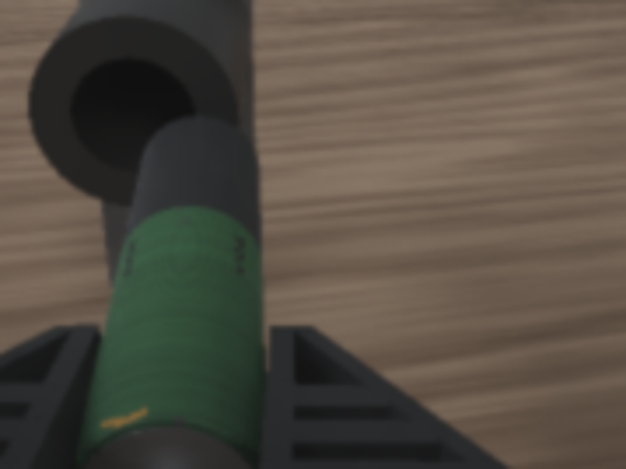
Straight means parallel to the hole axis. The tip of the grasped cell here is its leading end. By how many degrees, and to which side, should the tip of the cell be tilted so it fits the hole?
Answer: 3° to the right
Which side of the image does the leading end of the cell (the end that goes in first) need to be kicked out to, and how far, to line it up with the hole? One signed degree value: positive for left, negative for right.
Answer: -3°
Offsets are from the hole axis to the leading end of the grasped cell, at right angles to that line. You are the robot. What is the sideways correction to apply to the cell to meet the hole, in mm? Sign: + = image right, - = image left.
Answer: -9.5 mm
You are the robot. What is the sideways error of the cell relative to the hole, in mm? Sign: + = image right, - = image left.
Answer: +9.5 mm
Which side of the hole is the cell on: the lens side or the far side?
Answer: the far side
